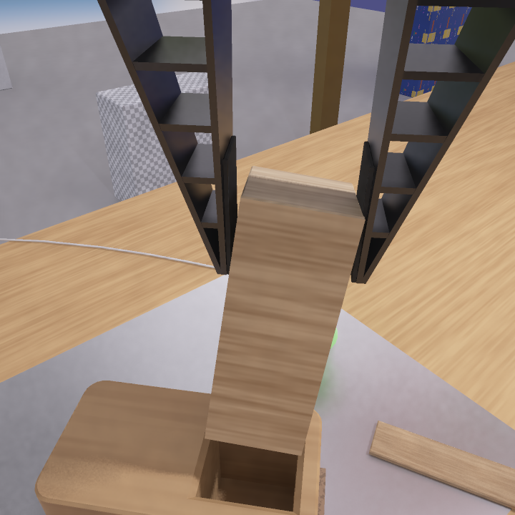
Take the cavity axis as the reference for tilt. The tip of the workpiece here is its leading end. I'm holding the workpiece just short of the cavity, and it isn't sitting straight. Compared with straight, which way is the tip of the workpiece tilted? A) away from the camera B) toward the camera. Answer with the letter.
B
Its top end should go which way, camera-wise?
Toward the camera.
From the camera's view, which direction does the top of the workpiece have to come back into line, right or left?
Left
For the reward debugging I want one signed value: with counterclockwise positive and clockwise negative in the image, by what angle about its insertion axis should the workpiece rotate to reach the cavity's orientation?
-3.2°
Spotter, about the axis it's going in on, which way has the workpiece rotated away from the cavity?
Counterclockwise
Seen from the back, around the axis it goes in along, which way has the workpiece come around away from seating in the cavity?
Counterclockwise
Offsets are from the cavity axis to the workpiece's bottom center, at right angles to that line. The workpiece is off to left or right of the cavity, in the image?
Right
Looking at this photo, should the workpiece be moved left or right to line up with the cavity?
It should be moved left.
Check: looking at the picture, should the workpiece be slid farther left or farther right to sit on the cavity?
Farther left
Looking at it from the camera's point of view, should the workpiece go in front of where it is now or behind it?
front
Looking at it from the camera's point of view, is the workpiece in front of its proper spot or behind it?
behind
